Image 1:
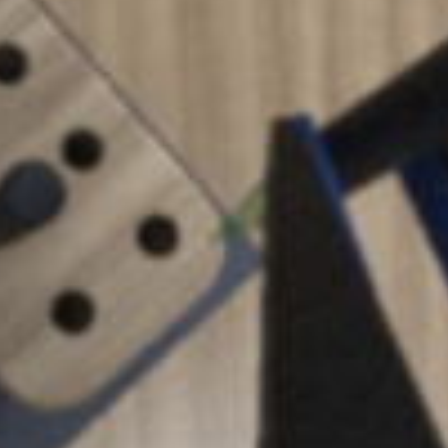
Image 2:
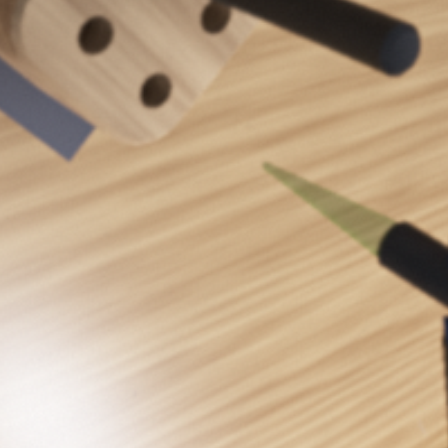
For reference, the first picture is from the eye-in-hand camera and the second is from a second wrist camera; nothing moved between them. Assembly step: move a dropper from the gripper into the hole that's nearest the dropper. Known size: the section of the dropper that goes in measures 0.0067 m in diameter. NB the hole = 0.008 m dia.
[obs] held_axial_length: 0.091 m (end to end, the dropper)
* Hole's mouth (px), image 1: [157, 235]
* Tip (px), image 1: [211, 239]
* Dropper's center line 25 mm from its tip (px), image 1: [286, 192]
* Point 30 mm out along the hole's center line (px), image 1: [197, 225]
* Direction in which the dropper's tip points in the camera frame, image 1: [-0.25, 0.28, 0.93]
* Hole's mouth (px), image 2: [155, 90]
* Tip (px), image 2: [264, 164]
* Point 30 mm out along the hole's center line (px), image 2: [245, 143]
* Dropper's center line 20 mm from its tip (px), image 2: [355, 219]
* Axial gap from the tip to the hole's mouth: 39 mm
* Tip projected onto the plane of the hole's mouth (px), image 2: [145, 93]
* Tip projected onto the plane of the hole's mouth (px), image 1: [158, 250]

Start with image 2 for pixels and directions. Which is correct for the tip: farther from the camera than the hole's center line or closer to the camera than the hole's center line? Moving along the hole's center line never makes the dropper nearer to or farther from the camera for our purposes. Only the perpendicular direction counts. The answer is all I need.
Closer

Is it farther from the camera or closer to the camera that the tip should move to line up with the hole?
Farther

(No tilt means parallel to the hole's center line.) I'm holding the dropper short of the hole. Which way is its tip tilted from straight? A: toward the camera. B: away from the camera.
A

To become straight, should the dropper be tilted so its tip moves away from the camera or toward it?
It should be tilted so its tip moves away from the camera.

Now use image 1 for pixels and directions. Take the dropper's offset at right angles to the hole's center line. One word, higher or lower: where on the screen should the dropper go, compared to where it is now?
higher

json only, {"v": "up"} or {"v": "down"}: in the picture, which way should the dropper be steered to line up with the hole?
{"v": "up"}
